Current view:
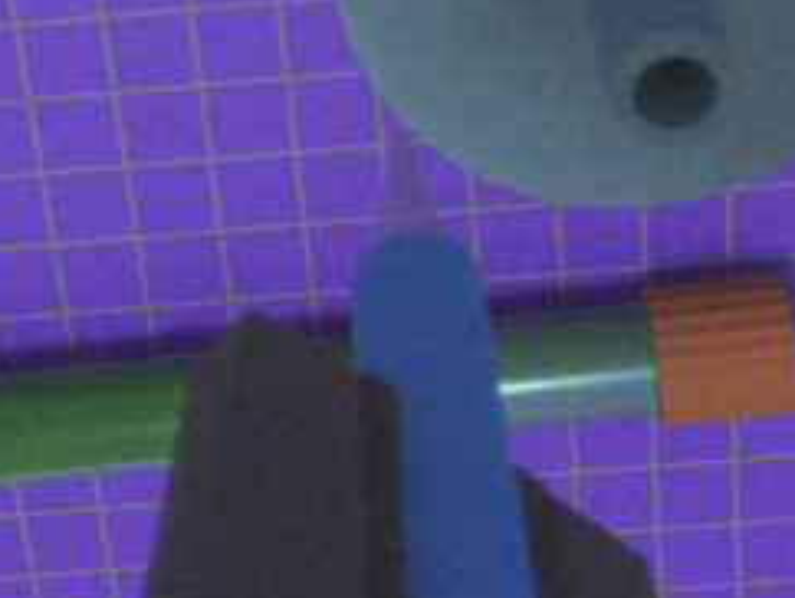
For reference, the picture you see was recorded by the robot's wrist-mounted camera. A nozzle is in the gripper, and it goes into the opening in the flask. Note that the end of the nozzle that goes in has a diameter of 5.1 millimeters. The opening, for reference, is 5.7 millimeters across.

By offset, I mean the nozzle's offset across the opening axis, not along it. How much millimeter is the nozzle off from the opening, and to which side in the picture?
18 mm to the left

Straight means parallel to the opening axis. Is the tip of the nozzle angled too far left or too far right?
Too far left

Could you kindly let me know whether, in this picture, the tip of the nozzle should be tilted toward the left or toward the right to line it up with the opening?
The tip should be tilted toward the right.

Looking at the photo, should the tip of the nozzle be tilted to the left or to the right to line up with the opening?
To the right.
